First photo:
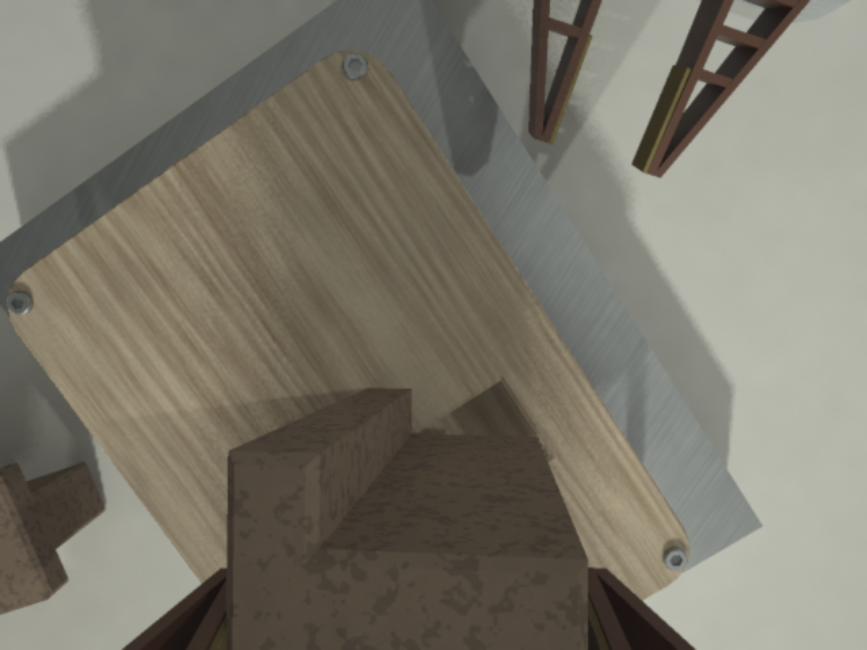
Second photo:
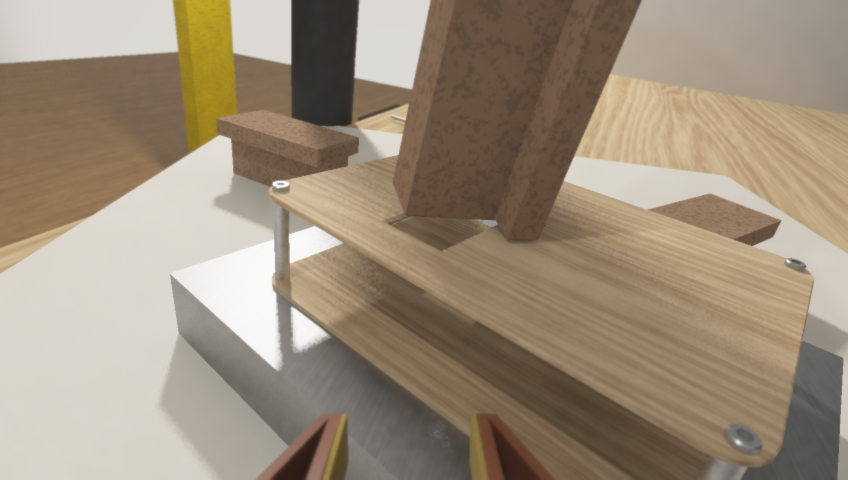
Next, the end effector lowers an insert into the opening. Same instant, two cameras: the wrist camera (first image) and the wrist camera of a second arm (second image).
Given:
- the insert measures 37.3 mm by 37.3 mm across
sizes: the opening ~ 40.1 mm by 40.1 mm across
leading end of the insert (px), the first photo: [451, 473]
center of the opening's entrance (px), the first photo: [450, 465]
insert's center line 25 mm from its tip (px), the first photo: [442, 502]
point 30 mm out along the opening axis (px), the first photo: [449, 522]
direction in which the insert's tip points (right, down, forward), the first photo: [0.09, 0.01, 1.00]
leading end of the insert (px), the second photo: [456, 205]
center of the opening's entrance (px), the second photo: [456, 216]
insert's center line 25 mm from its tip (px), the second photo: [480, 127]
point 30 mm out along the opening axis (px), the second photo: [472, 118]
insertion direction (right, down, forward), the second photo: [-0.12, 0.88, 0.46]
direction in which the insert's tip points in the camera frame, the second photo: [-0.22, 0.81, 0.55]
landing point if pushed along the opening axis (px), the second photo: [455, 215]
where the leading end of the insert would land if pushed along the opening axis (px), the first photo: [451, 467]

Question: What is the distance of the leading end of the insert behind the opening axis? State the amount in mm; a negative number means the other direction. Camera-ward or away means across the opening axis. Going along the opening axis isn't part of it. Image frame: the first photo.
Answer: 0.5

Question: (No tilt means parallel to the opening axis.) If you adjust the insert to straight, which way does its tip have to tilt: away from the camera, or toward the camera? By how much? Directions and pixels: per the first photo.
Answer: Toward the camera, 7.9 degrees

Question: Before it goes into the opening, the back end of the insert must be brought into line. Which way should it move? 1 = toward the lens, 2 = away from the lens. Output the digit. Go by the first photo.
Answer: 2

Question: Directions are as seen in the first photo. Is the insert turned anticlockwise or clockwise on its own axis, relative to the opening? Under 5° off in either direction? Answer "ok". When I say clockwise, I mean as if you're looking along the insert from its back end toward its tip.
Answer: clockwise

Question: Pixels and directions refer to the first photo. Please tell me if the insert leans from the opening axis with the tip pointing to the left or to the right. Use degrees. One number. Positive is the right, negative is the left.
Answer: 3.7
